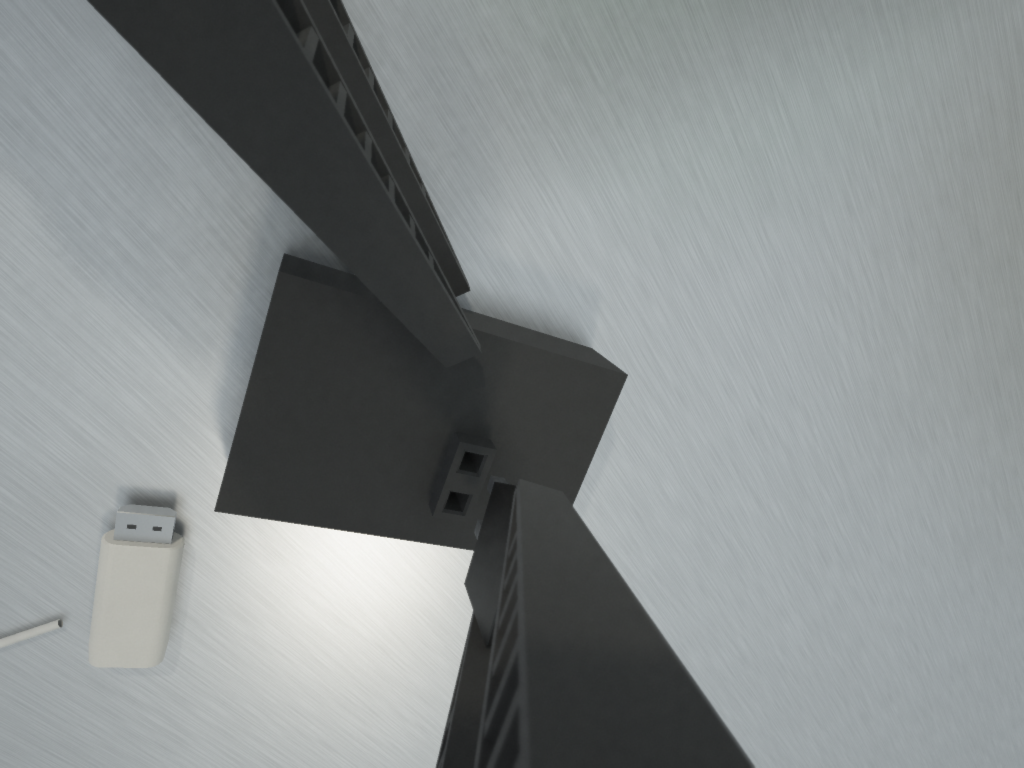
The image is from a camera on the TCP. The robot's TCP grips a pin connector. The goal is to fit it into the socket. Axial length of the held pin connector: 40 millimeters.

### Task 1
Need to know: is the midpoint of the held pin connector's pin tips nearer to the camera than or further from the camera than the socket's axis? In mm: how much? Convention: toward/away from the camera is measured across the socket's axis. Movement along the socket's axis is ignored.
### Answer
Further, 2.5 mm

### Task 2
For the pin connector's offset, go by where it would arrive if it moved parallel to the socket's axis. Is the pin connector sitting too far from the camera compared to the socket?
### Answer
Yes

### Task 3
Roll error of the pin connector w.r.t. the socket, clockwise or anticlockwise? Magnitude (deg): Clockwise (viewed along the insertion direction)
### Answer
Anticlockwise, 2 deg

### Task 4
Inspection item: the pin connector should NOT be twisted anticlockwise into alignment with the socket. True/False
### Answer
True

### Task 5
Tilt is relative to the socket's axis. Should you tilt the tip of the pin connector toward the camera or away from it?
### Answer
toward

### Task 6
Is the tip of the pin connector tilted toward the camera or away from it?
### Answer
away

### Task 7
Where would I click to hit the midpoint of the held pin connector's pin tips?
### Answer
(488, 505)

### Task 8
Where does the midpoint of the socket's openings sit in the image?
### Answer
(464, 483)

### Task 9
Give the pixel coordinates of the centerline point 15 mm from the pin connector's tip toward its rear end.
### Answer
(503, 532)

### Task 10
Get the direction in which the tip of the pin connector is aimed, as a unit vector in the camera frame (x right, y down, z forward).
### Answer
[-0.26, -0.23, 0.94]

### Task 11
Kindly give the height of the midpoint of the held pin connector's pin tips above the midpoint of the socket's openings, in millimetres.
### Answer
10.2 mm

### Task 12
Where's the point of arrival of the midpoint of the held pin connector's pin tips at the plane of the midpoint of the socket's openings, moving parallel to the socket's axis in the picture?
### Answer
(479, 485)

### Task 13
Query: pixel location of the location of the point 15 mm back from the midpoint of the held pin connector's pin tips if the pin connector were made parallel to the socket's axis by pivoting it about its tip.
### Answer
(504, 538)
